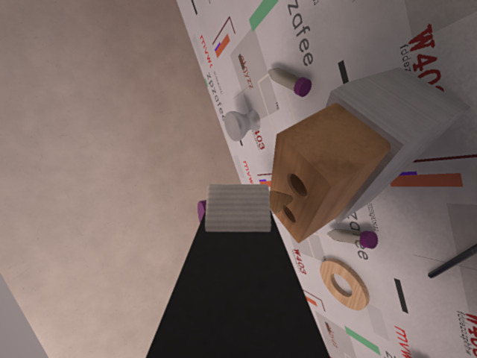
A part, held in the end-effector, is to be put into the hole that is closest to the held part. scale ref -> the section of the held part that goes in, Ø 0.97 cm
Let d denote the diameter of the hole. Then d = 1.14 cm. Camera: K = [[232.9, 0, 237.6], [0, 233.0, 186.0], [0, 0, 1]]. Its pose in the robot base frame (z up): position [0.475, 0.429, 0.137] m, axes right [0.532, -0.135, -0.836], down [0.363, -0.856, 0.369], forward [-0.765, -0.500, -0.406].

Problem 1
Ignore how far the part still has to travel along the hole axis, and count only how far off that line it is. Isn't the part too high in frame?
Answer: No
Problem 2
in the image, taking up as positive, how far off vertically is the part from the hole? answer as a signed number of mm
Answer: -3.1 mm
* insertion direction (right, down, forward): [0.84, -0.49, 0.23]
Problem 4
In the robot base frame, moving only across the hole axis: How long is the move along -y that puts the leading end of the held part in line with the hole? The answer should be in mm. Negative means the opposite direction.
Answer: -3.5
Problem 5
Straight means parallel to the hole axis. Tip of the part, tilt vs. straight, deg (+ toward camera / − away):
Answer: -14°
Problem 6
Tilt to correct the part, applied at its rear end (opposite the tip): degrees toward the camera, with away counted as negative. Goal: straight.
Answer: -14°
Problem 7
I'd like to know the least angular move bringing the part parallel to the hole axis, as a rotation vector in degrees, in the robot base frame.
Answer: [22, 2, 2]
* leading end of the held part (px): (291, 198)
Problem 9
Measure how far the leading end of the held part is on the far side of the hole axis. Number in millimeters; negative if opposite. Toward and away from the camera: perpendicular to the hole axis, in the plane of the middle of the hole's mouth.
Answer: 1.9
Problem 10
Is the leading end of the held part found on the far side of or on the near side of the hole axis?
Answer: far side
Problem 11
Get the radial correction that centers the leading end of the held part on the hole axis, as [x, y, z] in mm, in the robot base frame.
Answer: [-0.8, 3.5, 0.6]
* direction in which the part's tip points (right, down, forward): [0.91, -0.15, 0.40]
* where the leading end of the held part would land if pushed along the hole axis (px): (299, 193)
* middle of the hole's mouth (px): (296, 186)
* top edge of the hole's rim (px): (289, 175)
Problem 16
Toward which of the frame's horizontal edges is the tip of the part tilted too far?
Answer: Toward the bottom edge
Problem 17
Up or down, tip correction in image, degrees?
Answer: Up 17°
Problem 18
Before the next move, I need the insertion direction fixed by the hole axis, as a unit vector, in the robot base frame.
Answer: [0.10, 0.19, -0.98]
